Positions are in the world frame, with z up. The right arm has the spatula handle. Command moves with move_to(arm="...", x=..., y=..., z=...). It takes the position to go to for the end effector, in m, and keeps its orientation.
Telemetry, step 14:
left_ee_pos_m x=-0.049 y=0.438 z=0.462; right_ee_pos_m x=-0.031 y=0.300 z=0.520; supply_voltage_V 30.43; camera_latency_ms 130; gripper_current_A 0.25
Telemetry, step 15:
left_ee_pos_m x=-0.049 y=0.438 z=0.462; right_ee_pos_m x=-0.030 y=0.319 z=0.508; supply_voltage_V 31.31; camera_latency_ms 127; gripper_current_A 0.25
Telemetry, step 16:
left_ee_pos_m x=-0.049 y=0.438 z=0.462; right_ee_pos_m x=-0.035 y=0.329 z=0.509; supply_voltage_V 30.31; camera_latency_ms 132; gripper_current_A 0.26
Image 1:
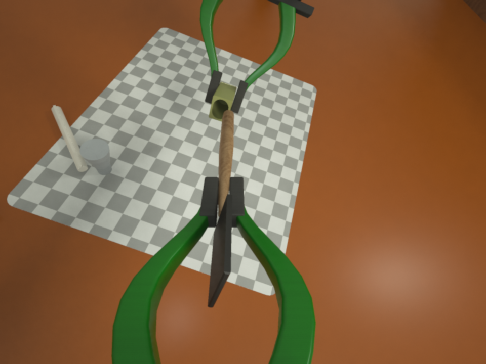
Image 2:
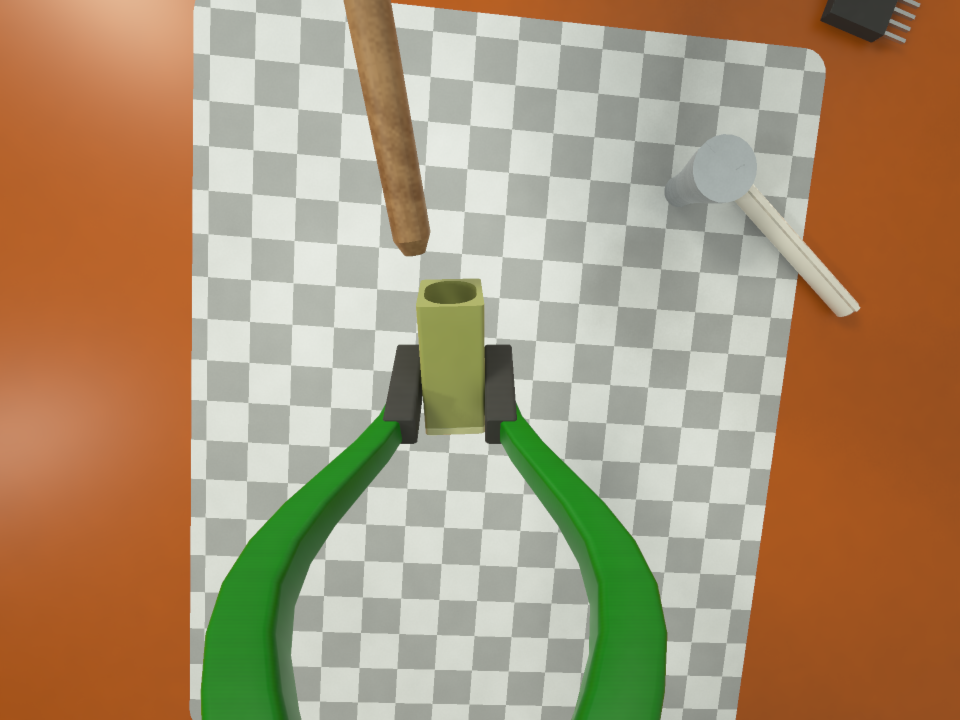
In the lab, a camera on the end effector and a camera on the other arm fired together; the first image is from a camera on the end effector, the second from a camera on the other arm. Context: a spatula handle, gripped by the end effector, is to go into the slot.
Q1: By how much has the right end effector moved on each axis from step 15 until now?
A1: x=-0.005 y=0.010 z=0.001

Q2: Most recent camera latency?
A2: 132 ms

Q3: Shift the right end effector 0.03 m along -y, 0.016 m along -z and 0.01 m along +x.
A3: move_to(arm="right", x=-0.025, y=0.299, z=0.493)
